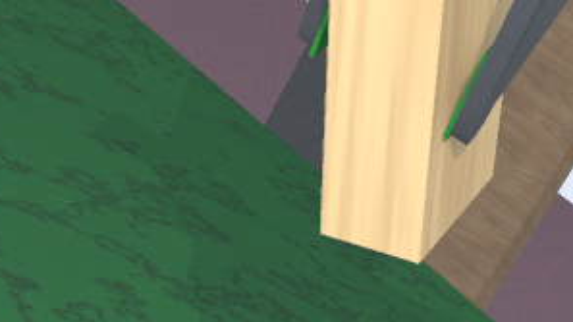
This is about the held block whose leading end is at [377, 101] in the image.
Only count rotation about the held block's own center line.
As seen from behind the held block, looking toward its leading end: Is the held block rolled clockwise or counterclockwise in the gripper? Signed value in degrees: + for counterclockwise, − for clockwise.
-19.0
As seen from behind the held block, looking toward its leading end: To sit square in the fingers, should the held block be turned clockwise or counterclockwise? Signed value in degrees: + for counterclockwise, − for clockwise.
19.0
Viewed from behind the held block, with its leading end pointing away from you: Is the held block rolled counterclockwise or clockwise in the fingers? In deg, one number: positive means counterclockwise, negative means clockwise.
-19.0
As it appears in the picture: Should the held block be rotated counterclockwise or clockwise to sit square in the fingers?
clockwise
